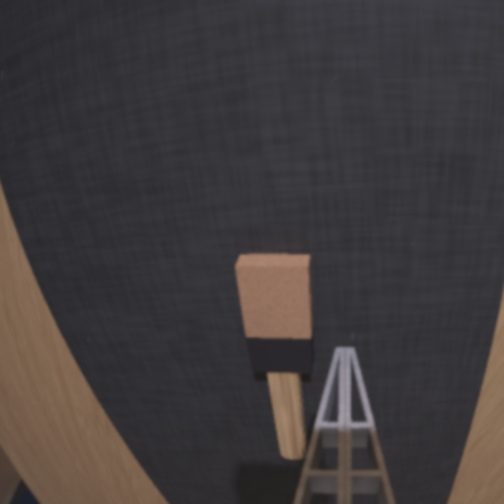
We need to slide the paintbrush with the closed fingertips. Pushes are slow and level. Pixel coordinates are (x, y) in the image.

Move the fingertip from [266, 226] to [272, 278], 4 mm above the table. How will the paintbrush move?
It slides along with almost no turn.
